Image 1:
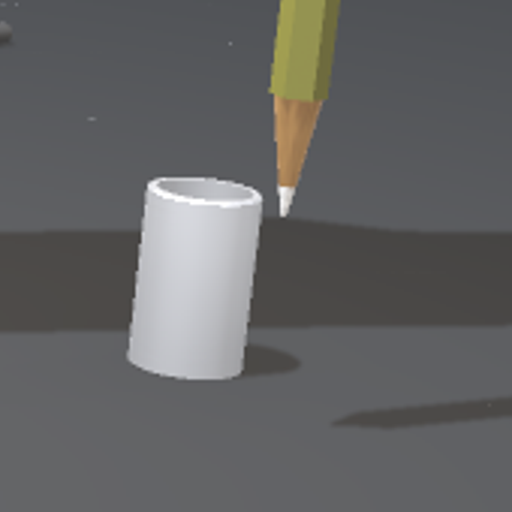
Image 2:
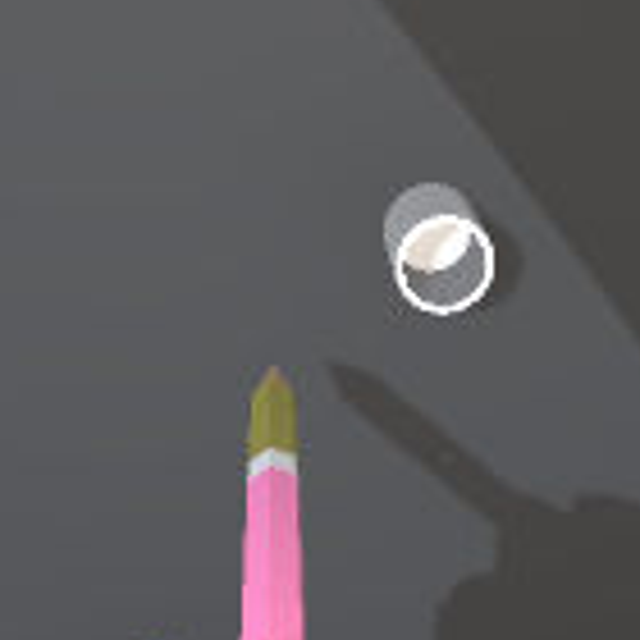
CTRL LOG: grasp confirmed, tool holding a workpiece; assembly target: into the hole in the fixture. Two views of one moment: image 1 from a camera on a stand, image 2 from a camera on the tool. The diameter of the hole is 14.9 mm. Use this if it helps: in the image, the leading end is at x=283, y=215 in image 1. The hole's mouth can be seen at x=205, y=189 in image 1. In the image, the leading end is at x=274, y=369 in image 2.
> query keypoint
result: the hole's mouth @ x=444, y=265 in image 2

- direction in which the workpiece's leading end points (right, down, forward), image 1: [-0.09, 0.96, 0.25]
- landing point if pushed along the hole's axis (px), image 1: x=279, y=245
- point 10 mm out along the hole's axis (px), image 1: x=212, y=125
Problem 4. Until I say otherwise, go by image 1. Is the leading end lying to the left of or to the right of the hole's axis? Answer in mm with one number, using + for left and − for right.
-11.9
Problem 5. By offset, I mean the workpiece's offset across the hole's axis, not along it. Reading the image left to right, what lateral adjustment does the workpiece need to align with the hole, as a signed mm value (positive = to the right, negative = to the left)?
-11.9 mm
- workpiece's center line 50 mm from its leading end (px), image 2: x=274, y=476
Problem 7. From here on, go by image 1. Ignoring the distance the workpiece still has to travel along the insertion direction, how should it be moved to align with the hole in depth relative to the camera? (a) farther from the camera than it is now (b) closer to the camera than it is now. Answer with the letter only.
a
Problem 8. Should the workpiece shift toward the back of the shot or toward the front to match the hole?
Toward the back
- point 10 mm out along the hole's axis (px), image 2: x=451, y=280
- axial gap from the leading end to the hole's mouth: 4.4 mm
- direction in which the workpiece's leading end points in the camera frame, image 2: [0.00, -0.43, 0.90]
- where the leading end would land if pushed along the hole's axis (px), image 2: x=274, y=361
